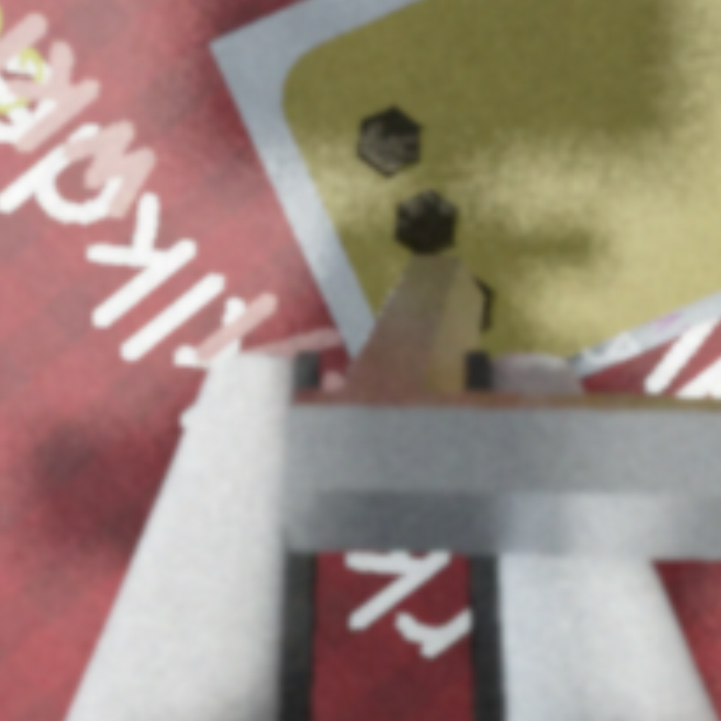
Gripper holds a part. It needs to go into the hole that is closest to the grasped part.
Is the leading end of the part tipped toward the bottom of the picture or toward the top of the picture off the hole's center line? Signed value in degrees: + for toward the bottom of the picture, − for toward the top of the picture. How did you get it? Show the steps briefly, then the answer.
Leading end at (436, 296)
50 mm back along its center line: (406, 384)
If it were straight, that would be at (450, 404)
The difference has a component of 19.5 px toward the top of the picture
At about 13.0 px/mm, that's 19.5 / 13.0 = 1.5 mm
Its back end leans asin(1.5 / 50) = 2° that way, so its leading end points toward the bottom of the picture
So: 2
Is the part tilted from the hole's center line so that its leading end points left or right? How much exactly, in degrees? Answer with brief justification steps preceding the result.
Leading end at (436, 296)
50 mm back along its center line: (406, 384)
If it were straight, that would be at (450, 404)
The difference has a component of 44.7 px left
At about 13.28 px/mm, that's 44.7 / 13.28 = 3.4 mm
Its back end leans asin(3.4 / 50) = 4° that way, so its leading end points right
So: right, 4 degrees
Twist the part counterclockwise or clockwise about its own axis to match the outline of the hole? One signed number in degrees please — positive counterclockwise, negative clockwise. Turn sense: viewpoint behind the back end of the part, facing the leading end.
24
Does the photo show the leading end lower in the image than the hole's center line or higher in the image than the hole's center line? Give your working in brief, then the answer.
Leading end at (436, 296), hole at (427, 225)
Gap along the axis ≈ 70.0 mm
Pushed straight in, it lands at (426, 216)
Its miss has a component of 8.0 px toward the top of the picture
Scale that way ≈ 6.89 px/mm
Offset = 8.0 / 6.89 = 1.2 mm
So: higher
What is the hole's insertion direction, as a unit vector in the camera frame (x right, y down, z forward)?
[0.00, -0.14, 0.99]
